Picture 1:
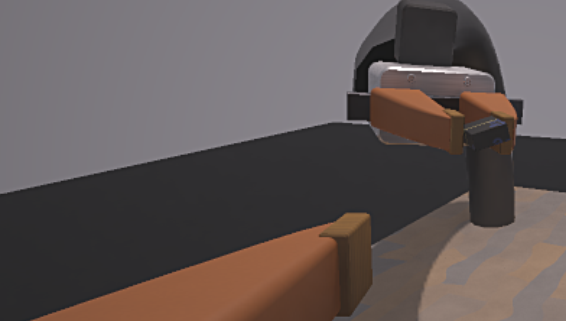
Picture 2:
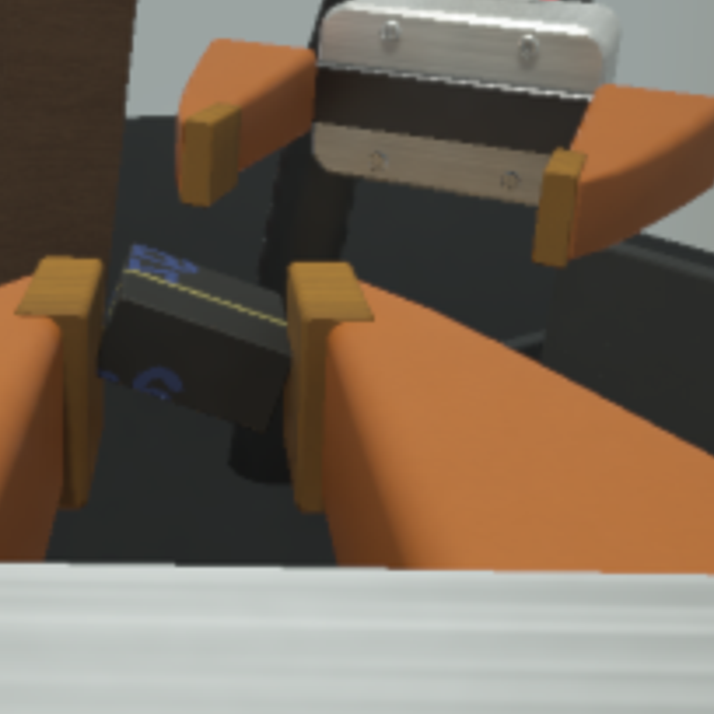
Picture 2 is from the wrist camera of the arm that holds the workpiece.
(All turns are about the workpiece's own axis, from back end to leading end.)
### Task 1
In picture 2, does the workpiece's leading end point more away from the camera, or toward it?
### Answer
away
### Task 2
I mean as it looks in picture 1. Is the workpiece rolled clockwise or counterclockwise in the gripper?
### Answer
counterclockwise
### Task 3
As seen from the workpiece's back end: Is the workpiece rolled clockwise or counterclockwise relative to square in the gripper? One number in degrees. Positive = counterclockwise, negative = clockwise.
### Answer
-19
